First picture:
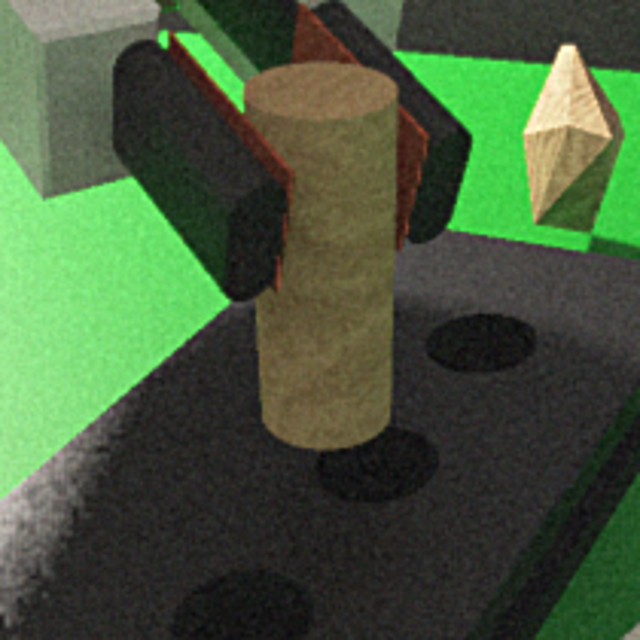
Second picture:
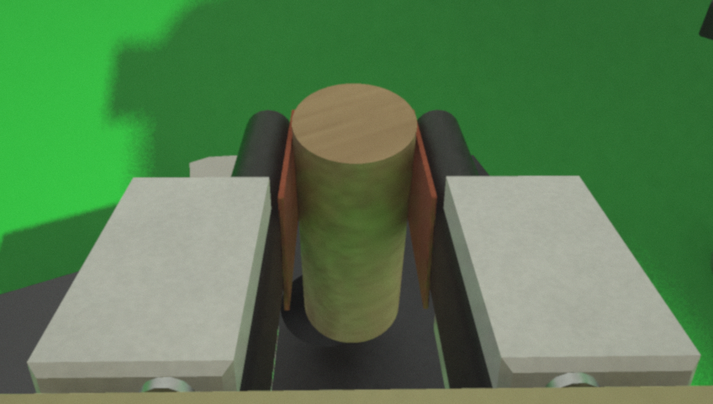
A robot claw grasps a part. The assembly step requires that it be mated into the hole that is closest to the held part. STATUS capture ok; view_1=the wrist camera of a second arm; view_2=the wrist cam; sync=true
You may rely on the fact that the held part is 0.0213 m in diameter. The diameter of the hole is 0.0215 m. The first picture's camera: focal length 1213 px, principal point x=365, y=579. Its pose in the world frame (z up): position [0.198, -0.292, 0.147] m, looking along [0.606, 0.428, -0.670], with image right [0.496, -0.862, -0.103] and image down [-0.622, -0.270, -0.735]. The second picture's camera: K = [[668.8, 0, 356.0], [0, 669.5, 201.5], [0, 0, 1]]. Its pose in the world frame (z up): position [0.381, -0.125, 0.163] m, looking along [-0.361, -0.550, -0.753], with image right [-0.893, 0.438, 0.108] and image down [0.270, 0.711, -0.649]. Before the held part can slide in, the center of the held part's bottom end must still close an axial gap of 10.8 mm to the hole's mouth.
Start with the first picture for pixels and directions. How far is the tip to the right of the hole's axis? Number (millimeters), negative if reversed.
-7.2

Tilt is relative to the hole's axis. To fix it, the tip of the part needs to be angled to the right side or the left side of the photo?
It needs to be angled to the right side.

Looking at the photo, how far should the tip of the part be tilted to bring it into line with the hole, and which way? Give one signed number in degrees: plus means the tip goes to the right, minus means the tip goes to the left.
6°

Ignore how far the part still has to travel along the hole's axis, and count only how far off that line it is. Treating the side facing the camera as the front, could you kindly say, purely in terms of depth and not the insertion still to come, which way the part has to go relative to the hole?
Toward the front

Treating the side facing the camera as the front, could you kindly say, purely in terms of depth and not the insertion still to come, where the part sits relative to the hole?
Behind it

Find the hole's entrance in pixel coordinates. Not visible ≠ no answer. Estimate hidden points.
x=376, y=463

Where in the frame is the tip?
x=326, y=411

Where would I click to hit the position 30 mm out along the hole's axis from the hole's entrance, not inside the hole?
x=357, y=308

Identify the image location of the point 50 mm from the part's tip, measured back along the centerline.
x=320, y=109

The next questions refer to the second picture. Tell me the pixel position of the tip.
x=351, y=302

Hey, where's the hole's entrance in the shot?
x=324, y=307

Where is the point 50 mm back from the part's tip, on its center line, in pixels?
x=354, y=133

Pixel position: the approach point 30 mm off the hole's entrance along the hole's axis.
x=335, y=231

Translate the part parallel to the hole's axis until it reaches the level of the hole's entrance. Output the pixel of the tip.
x=347, y=326

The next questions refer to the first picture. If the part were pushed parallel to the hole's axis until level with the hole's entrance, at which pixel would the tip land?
x=334, y=463
